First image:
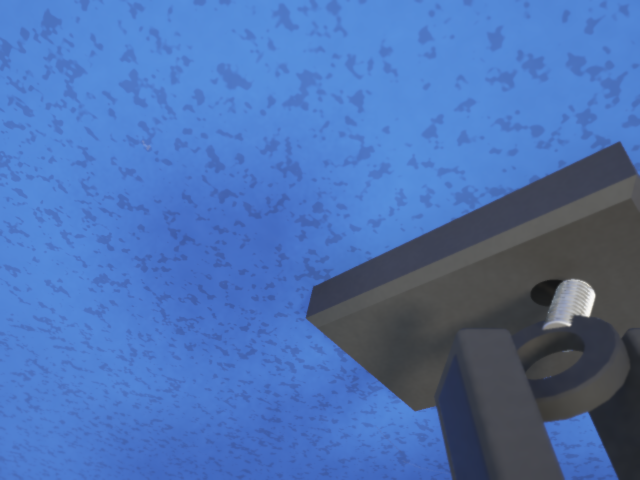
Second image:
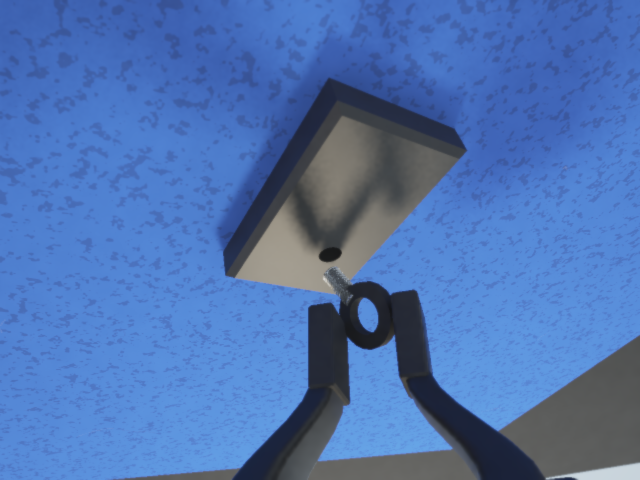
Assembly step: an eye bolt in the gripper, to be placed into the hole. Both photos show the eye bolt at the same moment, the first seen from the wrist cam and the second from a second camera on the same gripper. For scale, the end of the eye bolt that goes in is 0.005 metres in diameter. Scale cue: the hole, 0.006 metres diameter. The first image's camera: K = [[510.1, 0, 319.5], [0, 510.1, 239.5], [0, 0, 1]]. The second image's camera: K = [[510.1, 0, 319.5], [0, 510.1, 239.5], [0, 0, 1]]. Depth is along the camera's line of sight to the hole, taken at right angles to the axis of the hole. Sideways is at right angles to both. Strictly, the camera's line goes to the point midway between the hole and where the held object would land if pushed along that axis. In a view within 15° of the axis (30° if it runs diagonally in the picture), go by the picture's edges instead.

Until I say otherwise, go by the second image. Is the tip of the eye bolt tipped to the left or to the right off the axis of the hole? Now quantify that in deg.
left, 24°
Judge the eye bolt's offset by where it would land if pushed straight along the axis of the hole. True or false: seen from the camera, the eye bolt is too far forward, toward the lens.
False
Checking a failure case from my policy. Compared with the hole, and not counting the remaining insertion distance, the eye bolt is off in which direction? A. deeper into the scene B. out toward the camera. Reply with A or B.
A
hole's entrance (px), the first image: [551, 293]
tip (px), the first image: [575, 293]
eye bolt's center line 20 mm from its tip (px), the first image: [543, 390]
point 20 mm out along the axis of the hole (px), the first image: [578, 415]
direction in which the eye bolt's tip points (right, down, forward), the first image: [0.53, -0.48, 0.69]
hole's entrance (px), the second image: [330, 254]
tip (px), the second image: [330, 273]
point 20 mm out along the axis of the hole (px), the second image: [348, 322]
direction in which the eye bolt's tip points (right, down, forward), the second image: [-0.57, -0.62, 0.54]
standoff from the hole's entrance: 2.8 mm
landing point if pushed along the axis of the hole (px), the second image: [328, 264]
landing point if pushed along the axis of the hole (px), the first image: [572, 278]
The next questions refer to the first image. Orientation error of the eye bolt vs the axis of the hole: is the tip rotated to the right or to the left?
right
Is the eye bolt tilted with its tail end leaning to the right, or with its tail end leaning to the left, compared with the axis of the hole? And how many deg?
left, 17°
